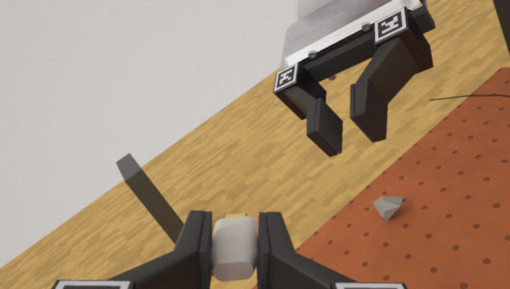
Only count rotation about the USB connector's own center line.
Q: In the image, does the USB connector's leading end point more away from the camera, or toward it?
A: away
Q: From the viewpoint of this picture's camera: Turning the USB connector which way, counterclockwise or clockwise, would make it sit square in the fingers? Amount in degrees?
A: clockwise, 7°
